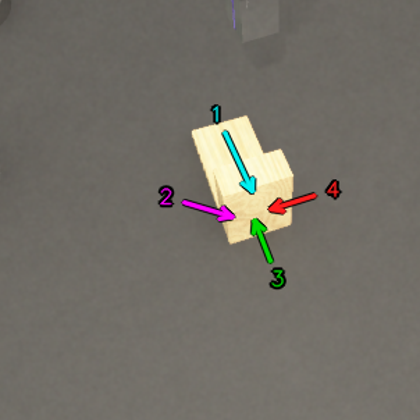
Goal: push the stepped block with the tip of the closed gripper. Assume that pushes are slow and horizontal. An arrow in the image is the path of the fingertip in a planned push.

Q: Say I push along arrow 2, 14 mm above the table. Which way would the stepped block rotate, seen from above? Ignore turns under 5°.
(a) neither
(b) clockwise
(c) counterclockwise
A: c
